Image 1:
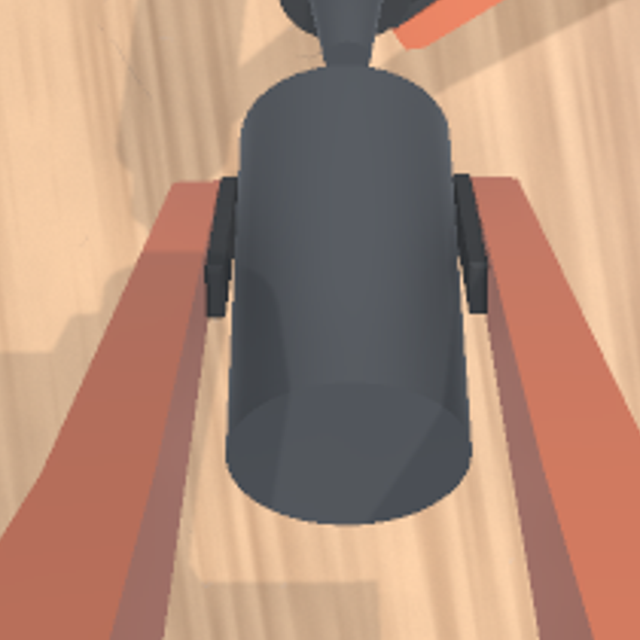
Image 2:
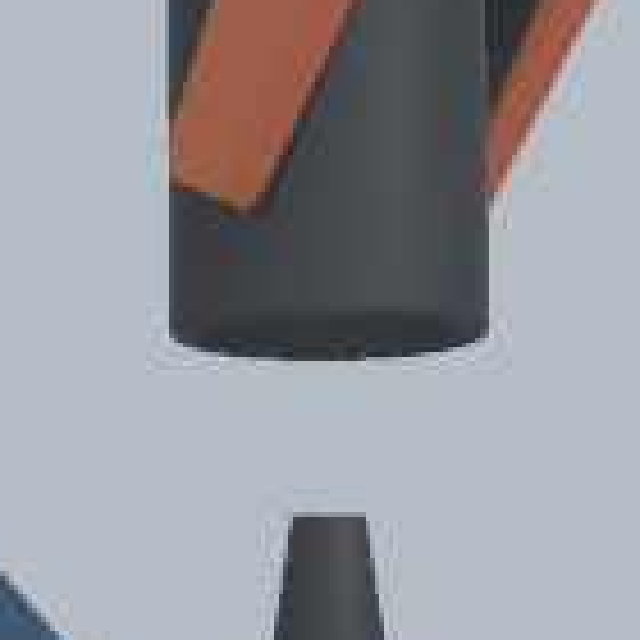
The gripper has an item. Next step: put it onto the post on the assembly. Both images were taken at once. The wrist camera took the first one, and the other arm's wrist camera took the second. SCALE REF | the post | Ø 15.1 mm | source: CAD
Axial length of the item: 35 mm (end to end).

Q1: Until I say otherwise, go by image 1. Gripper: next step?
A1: It's lined up and straight, so guide it straight on.
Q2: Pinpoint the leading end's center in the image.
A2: [345, 139]
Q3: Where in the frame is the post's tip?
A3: [347, 59]
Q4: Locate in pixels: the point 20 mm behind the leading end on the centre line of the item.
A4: [347, 309]
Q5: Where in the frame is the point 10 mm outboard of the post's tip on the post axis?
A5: [348, 132]
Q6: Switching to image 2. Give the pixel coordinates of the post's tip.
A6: [328, 517]
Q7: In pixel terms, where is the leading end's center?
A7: [329, 337]
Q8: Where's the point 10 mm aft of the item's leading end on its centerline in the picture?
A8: [327, 172]
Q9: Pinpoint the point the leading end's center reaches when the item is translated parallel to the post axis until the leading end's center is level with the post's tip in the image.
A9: [330, 517]
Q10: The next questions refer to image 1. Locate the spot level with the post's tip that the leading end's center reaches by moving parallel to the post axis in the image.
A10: [343, 59]
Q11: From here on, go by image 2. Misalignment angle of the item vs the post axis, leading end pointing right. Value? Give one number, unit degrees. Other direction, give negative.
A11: 0
